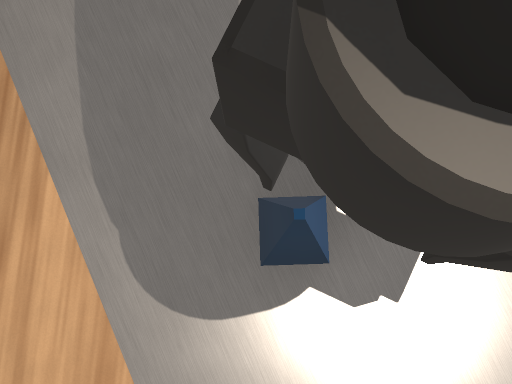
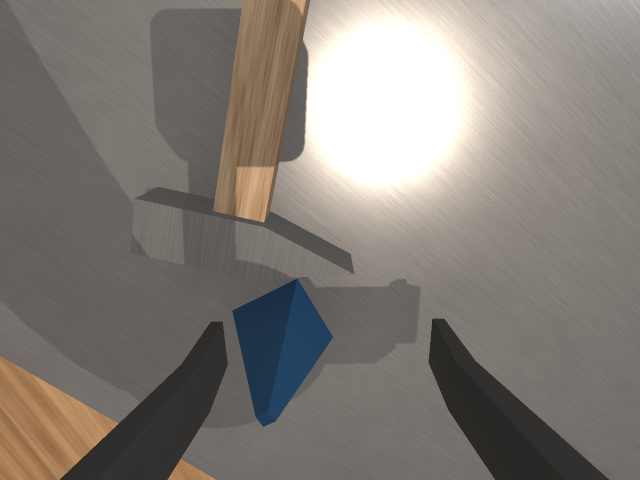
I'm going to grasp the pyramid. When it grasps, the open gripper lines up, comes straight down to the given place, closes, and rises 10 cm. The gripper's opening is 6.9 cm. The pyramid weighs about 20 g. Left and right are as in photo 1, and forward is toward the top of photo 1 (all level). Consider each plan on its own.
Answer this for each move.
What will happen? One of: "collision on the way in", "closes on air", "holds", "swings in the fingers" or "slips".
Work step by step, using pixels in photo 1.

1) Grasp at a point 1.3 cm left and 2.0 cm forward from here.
Open fingertips: [250, 128] and [396, 194]
Their height above the table: 3.7 cm
Way in: clear.
Between the pads: nothing. They close 1.0 cm to the side of it.
Answer: closes on air

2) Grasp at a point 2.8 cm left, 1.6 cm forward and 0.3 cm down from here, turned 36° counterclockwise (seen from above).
Open fingertips: [209, 187] and [364, 158]
Their height above the table: 3.4 cm
Way in: clear.
Between the pads: nothing. They close 0.4 cm to the side of it.
Answer: closes on air

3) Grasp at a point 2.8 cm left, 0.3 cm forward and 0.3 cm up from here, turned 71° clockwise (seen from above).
Open fingertips: [279, 279] and [296, 119]
Their height above the table: 4.0 cm
Way in: clear.
The fingers overlap it by 1.4 cm from their tips.
Width at the pads: 1.1 cm
Once gripped, the pads press on it about 15° from head-on.
Weight: about 20 g
Center of mass: [294, 226], 0.1 cm horizontally from the middle of where it's gripped
The pads can hold that.
Answer: holds

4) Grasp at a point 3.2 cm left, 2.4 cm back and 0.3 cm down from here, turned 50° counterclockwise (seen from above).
Open fingertips: [204, 299] and [351, 230]
Their height above the table: 3.4 cm
Way in: clear.
The fingers overlap it by 1.5 cm from their tips.
They meet a corner or a slope.
That's too steep for friction to hold.
Answer: slips

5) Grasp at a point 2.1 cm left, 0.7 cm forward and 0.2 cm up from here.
Open fingertips: [231, 157] and [379, 225]
Their height above the table: 3.9 cm
Way in: clear.
The fingers overlap it by 1.4 cm from their tips.
They meet a corner or a slope.
That's too steep for friction to hold.
Answer: slips
